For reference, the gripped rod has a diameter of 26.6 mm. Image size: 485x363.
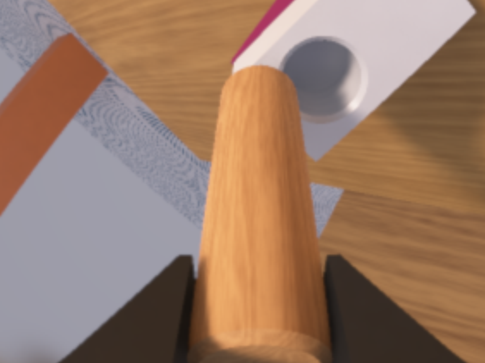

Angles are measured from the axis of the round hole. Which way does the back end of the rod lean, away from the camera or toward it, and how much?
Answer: Away from the camera, 7 degrees.
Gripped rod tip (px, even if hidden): (259, 96)
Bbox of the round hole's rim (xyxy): [282, 41, 362, 118]
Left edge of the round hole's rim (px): (282, 90)
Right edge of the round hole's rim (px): (362, 72)
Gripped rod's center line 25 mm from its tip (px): (259, 136)
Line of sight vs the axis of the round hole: 21°
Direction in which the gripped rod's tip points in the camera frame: [0.01, -0.53, 0.85]
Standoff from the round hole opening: 0.2 cm
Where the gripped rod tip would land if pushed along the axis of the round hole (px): (259, 94)
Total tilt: 8°
